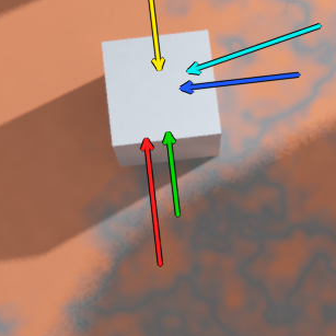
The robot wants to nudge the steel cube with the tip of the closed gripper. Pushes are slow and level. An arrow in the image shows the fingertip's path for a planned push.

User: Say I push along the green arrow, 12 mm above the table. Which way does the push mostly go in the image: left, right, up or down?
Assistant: up

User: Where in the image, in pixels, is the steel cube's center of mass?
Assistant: (162, 100)

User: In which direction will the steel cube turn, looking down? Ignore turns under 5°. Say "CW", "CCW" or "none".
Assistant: none
